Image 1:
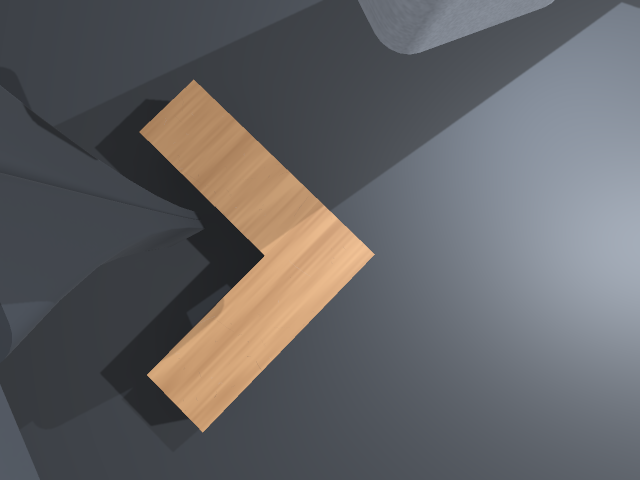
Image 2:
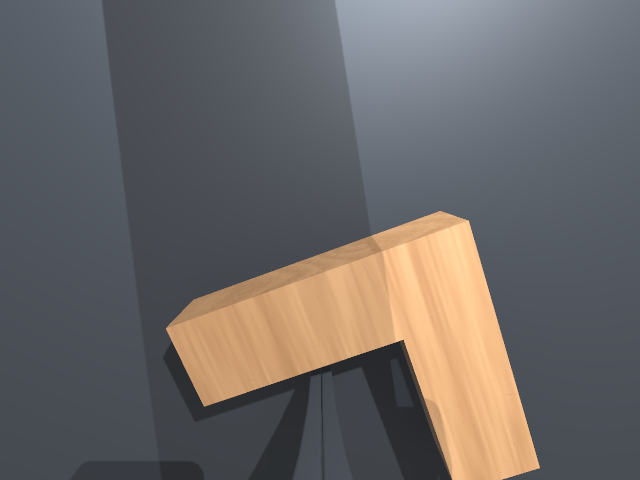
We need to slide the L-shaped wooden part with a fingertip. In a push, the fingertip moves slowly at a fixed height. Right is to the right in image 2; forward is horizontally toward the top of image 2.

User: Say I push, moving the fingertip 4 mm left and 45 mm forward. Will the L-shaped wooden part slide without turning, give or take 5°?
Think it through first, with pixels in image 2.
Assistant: The push goes from (321, 381) to (310, 255).
In image 2, it goes mostly up.
The center of mass is at (380, 335). Projected to the push's height, it's at (377, 327).
The push's line passes left of the center of mass.
Pushing up, left of the center of mass, turns it clockwise.
Answer: No
